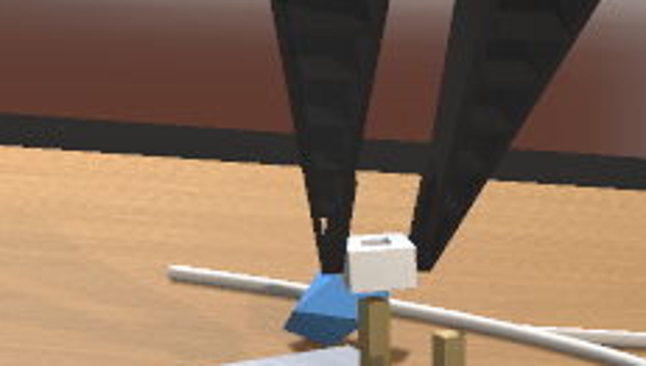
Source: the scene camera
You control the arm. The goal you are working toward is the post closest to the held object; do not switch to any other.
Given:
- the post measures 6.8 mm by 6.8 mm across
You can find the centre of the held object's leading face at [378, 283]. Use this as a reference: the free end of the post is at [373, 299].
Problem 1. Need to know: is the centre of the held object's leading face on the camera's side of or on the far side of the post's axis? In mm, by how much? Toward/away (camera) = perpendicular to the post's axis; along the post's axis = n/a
Can't tell exactly from this view: probably between 10.0 mm to the camera's side and 4.0 mm to the far side. I'd look again from closer, or from another side.
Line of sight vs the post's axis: 75°
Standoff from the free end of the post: 4.6 mm
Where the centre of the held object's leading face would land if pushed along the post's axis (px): [378, 298]
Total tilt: 2°
